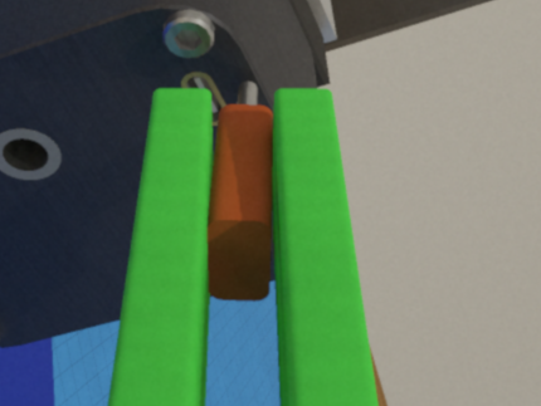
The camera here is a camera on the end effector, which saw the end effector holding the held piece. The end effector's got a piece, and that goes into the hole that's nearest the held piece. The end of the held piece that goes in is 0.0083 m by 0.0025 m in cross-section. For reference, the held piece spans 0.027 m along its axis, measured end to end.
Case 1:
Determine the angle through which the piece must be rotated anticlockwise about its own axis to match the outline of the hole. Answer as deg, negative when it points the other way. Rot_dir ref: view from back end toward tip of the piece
22
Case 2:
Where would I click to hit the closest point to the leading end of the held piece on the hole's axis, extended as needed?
(205, 108)
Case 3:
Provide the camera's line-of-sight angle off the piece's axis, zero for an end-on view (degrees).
36°
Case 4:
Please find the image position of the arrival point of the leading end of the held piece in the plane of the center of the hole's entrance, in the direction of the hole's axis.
(247, 96)
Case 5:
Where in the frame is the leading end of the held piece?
(247, 106)
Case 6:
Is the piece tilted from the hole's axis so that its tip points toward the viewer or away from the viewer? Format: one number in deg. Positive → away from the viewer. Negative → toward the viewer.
7
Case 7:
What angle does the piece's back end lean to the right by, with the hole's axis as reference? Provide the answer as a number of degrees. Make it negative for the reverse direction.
-3
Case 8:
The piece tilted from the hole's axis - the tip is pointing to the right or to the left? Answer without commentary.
right
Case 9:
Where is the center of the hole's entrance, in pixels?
(205, 99)
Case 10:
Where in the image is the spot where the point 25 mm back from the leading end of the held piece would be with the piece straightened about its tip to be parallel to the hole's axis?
(249, 269)
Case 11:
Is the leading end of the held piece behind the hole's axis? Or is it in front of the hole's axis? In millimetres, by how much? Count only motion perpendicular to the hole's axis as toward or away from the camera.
in front, 1 mm
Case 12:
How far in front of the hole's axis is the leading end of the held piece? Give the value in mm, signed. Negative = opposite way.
1
